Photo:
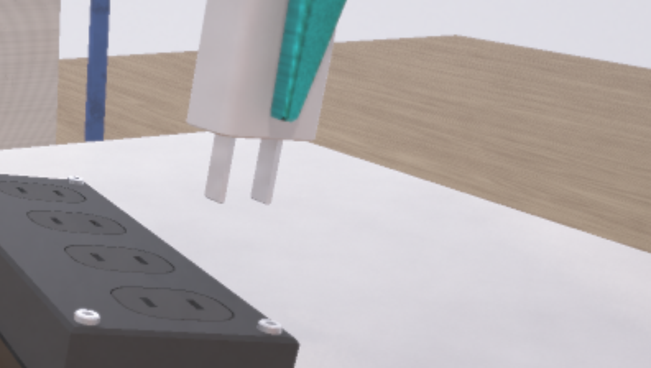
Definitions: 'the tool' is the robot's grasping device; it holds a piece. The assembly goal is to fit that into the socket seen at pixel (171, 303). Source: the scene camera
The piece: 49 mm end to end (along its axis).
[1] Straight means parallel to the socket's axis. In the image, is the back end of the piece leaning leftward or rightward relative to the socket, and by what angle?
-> Leftward, 2°
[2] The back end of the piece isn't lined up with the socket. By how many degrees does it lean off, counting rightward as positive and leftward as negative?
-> -2°
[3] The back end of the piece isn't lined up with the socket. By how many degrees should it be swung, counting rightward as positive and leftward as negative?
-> +2°
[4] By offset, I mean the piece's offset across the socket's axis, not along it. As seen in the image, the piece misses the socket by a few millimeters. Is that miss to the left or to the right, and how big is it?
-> To the right, 10.0 mm
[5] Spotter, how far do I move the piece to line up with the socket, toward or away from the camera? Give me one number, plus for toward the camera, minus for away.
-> -7.9 mm
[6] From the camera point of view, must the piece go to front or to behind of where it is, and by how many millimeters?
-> To behind, 7.9 mm
